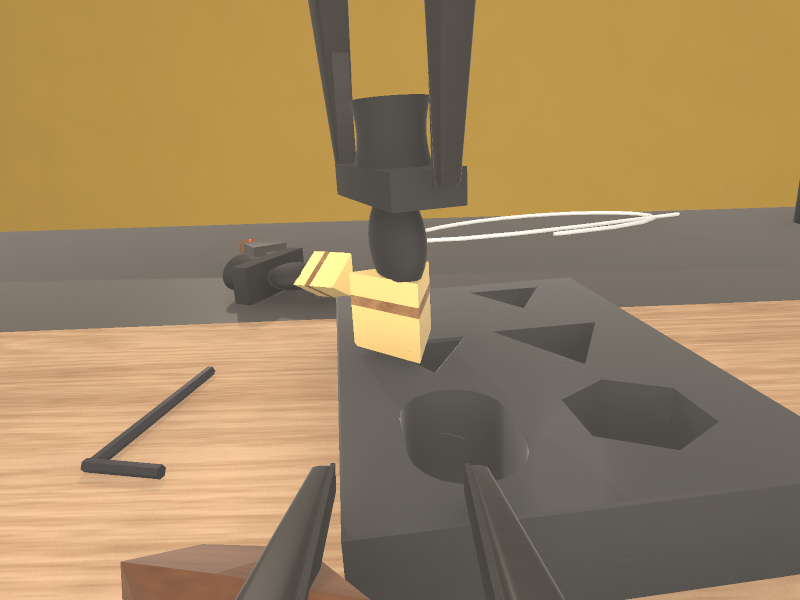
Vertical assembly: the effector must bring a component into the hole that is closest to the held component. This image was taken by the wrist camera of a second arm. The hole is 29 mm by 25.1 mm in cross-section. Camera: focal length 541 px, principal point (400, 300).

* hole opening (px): (425, 350)
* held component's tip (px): (402, 346)
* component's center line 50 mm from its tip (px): (394, 197)
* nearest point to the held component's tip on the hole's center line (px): (425, 344)
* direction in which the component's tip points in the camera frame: [0.05, 0.95, 0.30]
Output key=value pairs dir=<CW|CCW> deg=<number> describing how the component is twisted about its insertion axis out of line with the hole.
dir=CCW deg=13.7
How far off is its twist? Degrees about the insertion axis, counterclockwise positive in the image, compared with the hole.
+13.7
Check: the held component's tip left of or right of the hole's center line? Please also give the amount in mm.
left, 7.9 mm
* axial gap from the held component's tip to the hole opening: 2.1 mm
